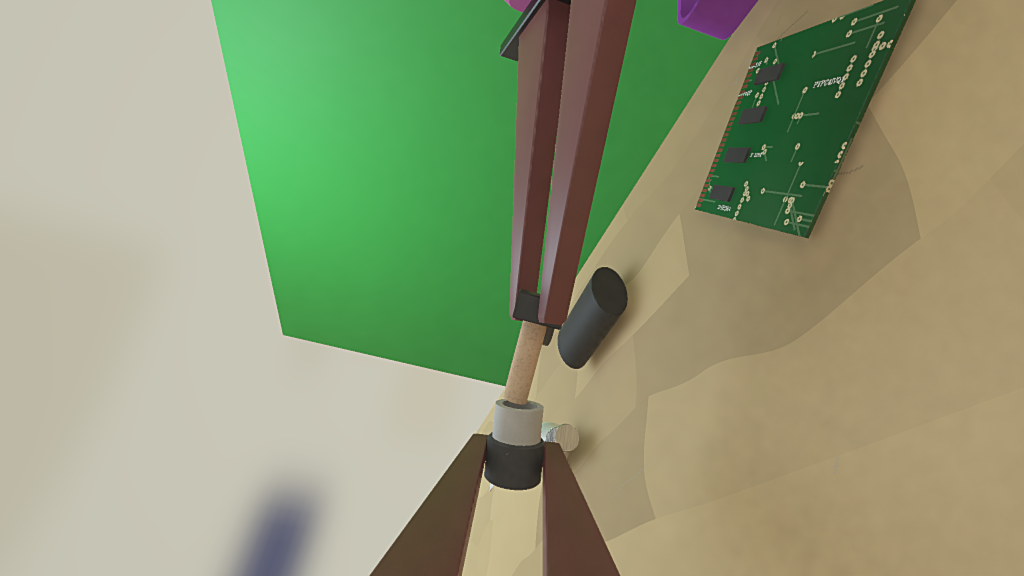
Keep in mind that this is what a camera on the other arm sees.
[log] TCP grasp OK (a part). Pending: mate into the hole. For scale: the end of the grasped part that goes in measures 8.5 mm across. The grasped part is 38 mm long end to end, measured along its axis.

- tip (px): [514, 399]
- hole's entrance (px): [519, 404]
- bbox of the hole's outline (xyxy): [503, 400, 535, 409]
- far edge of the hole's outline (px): [519, 400]
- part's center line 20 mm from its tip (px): [529, 344]
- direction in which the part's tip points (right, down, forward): [-0.25, 0.97, 0.06]

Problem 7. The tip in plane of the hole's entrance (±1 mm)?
yes
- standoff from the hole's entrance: 0.8 mm
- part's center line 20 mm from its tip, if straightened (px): [520, 342]
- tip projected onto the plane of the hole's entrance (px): [514, 401]

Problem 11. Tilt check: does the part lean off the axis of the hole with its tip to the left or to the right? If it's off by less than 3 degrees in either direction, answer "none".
left

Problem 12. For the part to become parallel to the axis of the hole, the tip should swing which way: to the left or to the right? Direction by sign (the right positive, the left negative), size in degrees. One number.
+9

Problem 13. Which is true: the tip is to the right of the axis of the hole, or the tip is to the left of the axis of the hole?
left

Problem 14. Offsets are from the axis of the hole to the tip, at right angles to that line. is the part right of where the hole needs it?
no

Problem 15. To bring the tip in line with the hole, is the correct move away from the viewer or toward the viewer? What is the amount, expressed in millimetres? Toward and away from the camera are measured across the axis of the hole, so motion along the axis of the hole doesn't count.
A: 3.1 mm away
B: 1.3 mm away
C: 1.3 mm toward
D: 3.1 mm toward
D

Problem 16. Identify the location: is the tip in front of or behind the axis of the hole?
behind
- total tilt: 10 degrees
